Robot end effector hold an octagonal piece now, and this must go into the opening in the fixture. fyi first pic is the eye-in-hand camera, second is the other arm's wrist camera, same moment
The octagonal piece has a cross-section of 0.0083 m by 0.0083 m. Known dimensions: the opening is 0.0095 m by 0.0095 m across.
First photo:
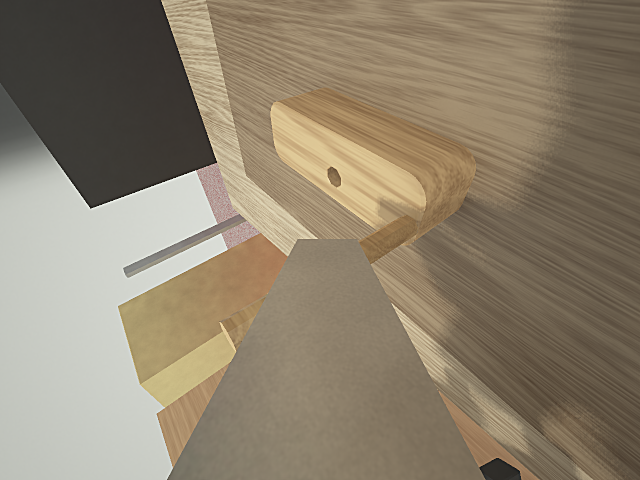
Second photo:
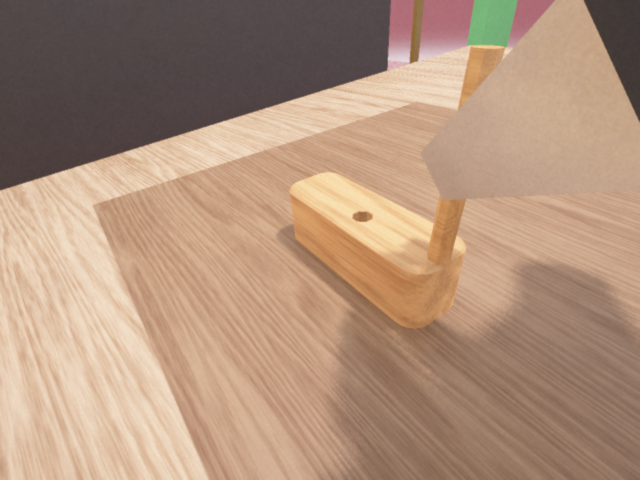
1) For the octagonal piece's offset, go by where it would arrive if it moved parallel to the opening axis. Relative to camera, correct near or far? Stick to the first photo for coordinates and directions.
Far
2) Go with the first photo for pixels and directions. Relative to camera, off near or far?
Near
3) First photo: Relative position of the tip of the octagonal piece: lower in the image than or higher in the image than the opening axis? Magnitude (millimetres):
33 mm lower
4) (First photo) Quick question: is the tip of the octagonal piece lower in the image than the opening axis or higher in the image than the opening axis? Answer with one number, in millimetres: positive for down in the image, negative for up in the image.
33
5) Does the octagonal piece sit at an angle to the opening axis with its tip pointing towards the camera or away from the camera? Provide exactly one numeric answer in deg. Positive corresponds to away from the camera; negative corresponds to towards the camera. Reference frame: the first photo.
3.2
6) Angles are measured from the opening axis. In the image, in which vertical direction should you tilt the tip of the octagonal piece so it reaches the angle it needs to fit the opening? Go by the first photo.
Up
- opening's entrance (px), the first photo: [333, 177]
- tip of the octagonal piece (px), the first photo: [408, 225]
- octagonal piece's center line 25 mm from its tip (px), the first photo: [361, 254]
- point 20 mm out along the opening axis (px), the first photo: [298, 194]
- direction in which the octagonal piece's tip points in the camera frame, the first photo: [0.77, -0.41, 0.48]
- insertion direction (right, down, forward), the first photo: [0.78, -0.46, 0.43]
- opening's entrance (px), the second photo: [362, 215]
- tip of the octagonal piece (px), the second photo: [438, 258]
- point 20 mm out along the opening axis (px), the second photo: [362, 177]
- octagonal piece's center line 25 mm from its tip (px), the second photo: [451, 201]
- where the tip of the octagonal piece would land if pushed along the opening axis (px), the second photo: [438, 259]
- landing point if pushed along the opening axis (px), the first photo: [408, 225]
